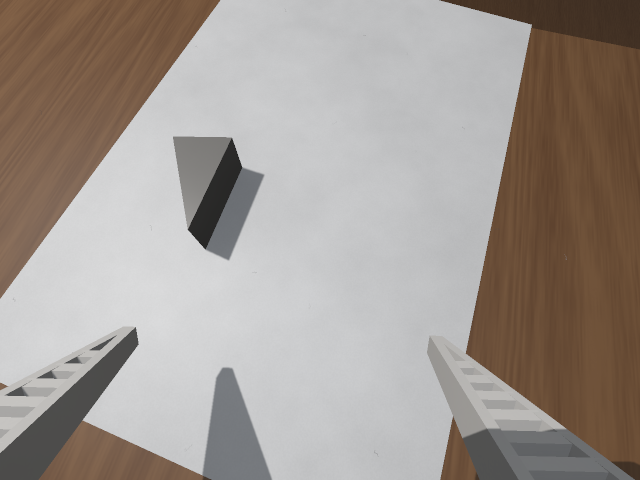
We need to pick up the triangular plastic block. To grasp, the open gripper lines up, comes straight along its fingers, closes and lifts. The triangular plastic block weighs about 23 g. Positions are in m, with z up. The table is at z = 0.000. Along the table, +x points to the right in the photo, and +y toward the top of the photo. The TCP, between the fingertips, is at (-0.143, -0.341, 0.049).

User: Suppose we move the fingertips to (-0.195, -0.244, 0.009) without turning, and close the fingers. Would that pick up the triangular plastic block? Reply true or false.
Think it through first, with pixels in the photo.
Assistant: Open fingertips: (115, 170) and (299, 176)
Their height above the table: 0.009 m
Way in: clear.
The fingers overlap it by 0.029 m from their tips.
Width at the pads: 0.027 m
Once gripped, the pads press on it about 15° from head-on.
Weight: about 23 g
Center of mass: (206, 180)
The pads can hold that.
Answer: true
